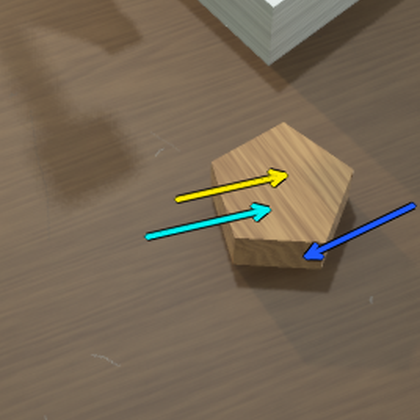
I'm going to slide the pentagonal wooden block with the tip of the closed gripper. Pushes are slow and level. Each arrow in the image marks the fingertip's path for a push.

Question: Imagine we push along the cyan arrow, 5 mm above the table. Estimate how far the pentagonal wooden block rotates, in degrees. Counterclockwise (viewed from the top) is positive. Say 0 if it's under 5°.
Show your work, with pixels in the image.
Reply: The push goes from (147, 236) to (267, 209).
In the image, it goes mostly right.
The center of mass is at (280, 199). Projected to the push's height, it's at (279, 208).
The push's line passes through the center of mass.
Pushing right, through the center of mass, slides it with almost no turn.
Answer: 0
